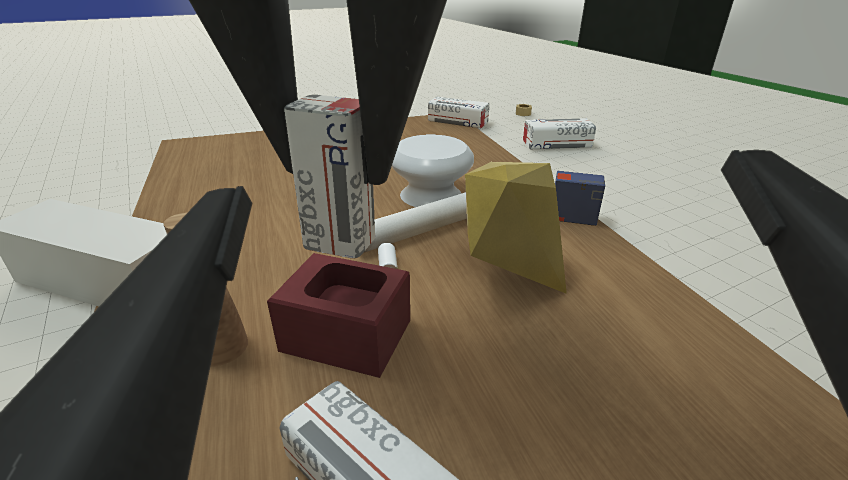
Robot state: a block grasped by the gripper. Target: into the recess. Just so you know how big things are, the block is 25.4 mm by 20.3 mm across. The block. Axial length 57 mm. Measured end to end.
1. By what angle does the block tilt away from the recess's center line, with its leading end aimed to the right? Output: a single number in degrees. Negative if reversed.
-1

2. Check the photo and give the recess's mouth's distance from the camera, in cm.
20.4 cm

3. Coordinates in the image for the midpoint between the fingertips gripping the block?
(335,177)

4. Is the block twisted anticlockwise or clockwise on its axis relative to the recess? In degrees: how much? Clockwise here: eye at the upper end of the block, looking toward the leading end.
0°

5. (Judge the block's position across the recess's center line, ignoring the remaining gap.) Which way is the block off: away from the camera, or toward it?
away

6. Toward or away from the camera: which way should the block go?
Toward the camera

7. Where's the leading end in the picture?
(340,242)

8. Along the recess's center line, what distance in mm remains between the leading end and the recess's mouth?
17.1 mm

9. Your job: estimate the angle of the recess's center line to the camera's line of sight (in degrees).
54°

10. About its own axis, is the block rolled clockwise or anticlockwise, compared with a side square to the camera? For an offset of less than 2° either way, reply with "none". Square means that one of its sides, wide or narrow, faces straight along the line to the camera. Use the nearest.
clockwise

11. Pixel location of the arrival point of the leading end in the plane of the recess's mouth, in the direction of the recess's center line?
(343,276)

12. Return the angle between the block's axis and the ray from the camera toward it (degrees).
59°

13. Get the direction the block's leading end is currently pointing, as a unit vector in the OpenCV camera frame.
[-0.02, 0.85, 0.52]

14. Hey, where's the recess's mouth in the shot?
(346,283)

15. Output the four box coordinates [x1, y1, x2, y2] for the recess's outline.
[298, 260, 391, 309]
